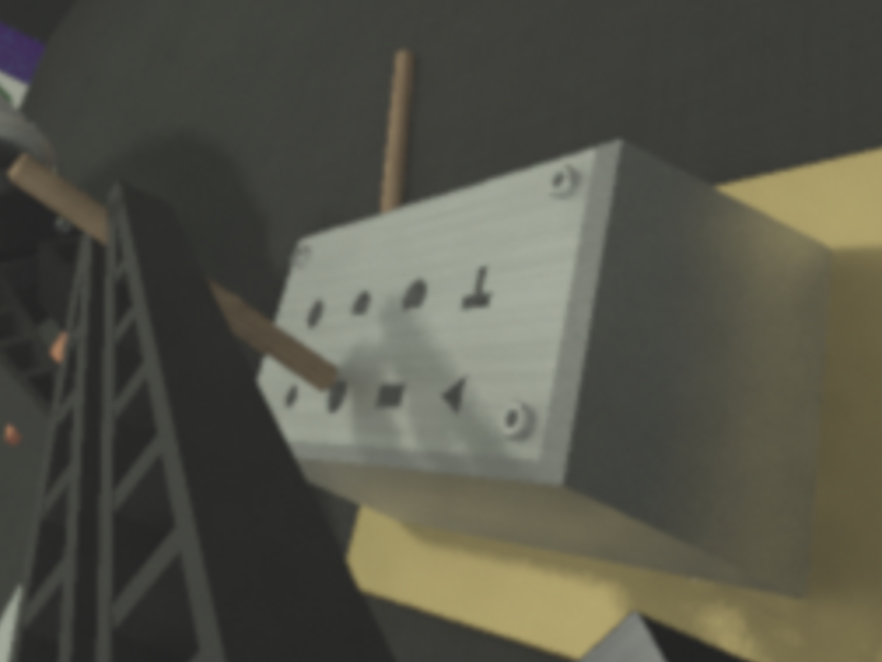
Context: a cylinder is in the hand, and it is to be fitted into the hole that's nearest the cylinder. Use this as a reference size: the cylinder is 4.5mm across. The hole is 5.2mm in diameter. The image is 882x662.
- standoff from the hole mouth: 0.4 mm
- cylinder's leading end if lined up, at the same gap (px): (333, 395)

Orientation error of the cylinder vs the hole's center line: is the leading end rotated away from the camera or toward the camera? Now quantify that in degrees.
toward, 4°

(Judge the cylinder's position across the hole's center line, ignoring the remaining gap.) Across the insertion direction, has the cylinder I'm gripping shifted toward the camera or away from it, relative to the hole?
It has shifted away from the camera.

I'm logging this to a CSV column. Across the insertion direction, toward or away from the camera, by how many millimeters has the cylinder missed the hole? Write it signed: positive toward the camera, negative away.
-2.6

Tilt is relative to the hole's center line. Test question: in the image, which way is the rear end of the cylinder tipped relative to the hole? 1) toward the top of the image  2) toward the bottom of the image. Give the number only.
1

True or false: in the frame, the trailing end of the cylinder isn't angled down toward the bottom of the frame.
True

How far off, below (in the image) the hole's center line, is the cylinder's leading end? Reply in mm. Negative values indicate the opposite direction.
-1.7

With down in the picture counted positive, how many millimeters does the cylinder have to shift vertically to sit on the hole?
1.7 mm
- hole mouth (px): (336, 396)
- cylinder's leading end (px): (330, 380)
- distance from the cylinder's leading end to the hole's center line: 3.1 mm
